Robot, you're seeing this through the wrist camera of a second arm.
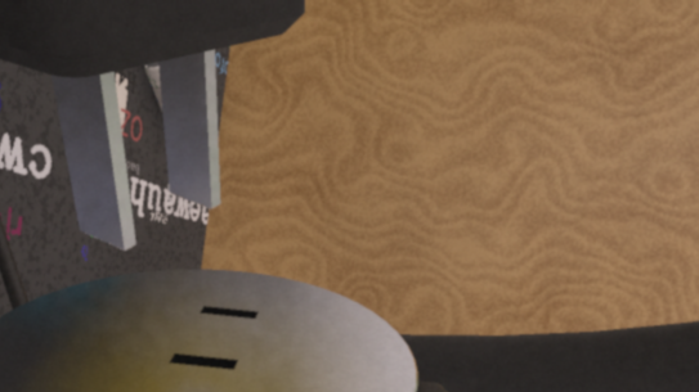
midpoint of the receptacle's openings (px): (217, 335)
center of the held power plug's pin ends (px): (154, 219)
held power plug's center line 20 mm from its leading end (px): (132, 13)
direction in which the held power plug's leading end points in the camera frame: [-0.08, 0.80, 0.60]
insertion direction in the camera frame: [-0.09, 0.88, 0.47]
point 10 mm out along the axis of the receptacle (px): (217, 253)
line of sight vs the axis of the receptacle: 63 deg
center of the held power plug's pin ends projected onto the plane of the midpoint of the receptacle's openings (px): (160, 326)
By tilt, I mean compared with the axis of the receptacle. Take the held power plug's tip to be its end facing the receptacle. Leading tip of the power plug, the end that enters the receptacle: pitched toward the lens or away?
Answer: Away
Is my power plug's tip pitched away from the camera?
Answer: Yes.
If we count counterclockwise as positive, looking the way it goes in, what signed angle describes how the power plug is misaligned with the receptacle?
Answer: -28°
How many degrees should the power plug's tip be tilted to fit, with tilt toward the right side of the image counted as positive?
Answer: -2°
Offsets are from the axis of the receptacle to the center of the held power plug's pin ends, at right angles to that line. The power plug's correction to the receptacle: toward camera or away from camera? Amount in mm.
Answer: Toward camera, 2.5 mm.
